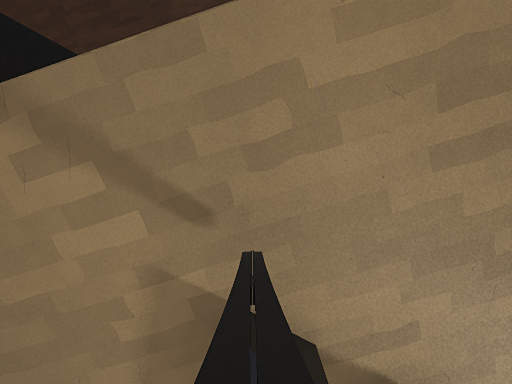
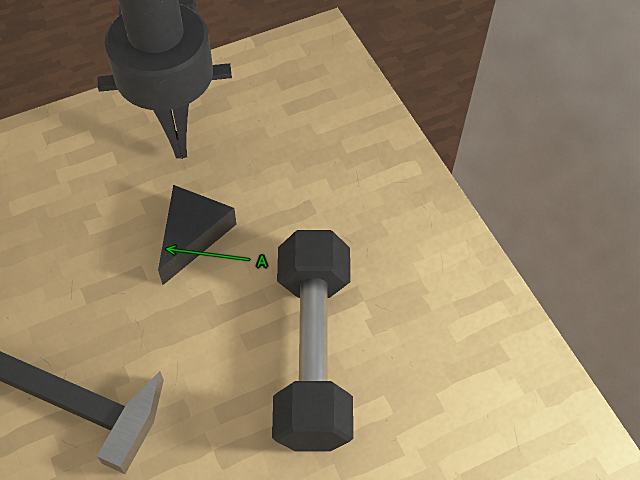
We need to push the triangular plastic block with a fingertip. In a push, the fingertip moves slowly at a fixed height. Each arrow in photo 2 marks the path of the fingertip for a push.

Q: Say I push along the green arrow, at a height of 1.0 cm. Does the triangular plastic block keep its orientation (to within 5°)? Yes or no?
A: No
